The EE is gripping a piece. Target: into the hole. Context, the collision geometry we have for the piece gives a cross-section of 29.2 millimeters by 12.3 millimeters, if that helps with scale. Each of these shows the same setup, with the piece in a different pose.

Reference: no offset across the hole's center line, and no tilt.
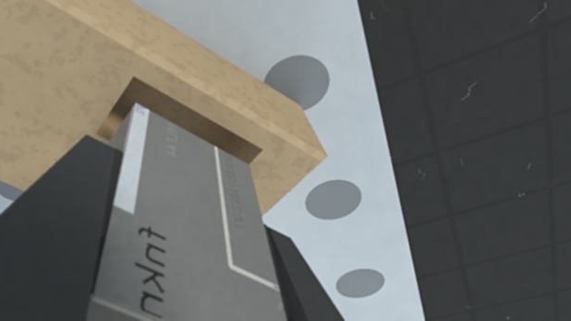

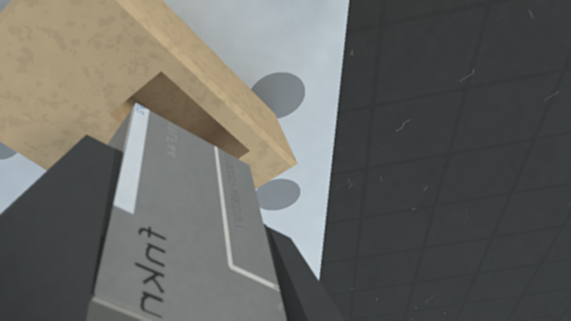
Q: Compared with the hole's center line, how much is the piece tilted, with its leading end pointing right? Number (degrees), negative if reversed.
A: 4

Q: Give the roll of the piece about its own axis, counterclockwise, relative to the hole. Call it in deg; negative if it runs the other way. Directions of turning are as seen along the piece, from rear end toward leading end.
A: 15

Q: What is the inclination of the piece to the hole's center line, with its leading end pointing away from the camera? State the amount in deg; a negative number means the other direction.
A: 5

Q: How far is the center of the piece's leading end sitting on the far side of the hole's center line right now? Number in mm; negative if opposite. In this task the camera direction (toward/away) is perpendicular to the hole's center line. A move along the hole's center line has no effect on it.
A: -5.3
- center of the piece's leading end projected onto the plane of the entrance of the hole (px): [176, 117]

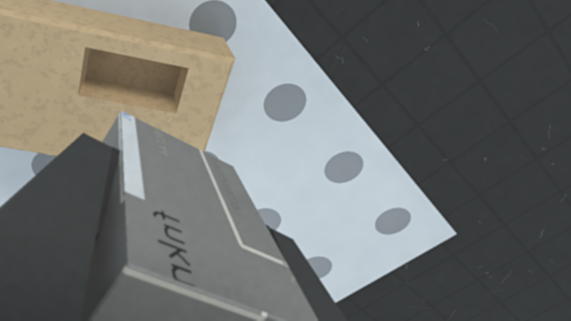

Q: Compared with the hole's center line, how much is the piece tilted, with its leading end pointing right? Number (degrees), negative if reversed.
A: -5

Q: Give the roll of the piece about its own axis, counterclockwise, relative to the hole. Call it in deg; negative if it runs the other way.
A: -19

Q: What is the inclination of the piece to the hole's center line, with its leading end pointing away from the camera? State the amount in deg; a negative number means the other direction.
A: 5

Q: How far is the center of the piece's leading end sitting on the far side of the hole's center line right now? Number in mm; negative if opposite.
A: -2.3
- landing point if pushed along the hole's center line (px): [161, 76]

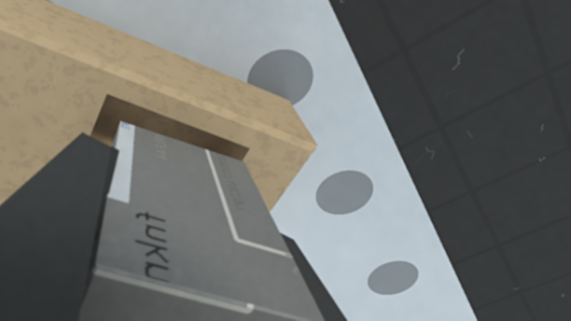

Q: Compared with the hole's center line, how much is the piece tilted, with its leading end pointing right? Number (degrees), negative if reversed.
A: -4

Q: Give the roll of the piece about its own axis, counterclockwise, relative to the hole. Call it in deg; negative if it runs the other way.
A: 2

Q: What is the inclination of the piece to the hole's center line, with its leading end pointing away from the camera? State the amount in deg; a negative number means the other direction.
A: 8

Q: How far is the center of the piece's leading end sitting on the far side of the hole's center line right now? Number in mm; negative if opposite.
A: 1.1
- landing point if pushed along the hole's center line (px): [173, 156]

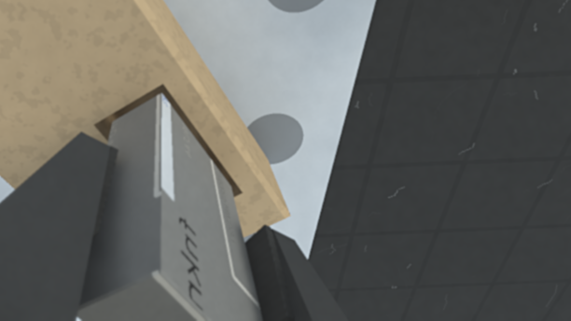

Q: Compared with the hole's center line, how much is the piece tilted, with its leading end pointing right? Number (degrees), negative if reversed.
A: 0

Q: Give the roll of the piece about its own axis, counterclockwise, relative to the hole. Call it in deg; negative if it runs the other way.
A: 0

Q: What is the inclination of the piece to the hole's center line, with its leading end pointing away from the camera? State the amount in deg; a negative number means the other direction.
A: 0

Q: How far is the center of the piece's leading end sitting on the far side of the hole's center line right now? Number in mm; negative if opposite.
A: -2.2
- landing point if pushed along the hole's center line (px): [174, 152]
